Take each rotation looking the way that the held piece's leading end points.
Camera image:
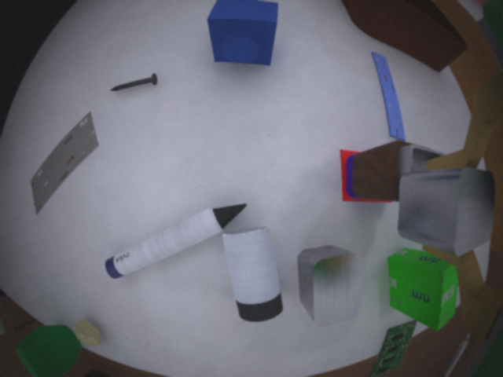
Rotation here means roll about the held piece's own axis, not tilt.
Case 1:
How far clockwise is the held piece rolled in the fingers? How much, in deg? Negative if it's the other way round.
0
